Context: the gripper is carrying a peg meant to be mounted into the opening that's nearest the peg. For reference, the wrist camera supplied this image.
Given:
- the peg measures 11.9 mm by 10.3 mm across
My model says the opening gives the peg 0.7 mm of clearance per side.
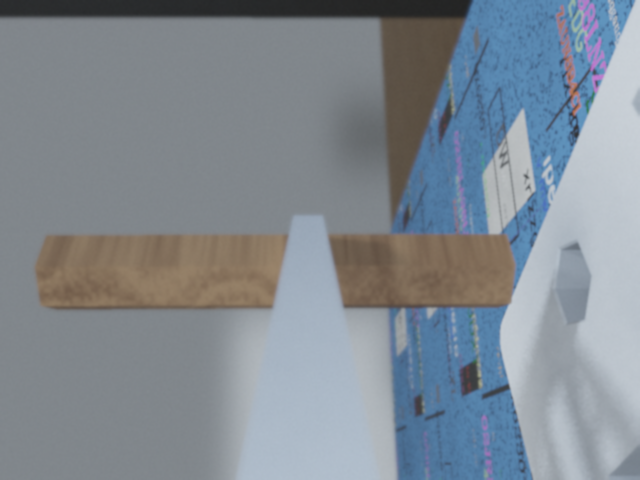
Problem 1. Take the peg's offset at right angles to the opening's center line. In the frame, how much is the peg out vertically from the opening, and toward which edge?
1.8 mm, toward the top edge

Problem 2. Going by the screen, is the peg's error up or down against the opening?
The error is up on the screen.

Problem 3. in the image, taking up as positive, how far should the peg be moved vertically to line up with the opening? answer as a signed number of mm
-1.8 mm

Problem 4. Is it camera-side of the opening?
Yes.
